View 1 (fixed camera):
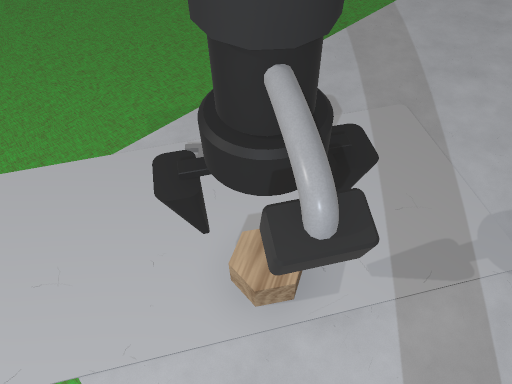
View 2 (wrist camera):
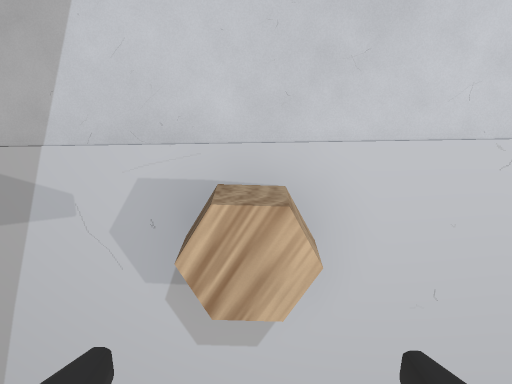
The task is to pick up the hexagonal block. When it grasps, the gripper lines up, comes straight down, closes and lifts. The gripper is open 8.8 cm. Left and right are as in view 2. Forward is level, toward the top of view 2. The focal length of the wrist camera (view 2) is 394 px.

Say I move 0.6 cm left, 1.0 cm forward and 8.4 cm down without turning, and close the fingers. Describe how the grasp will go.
It slips out of the fingers as they lift.
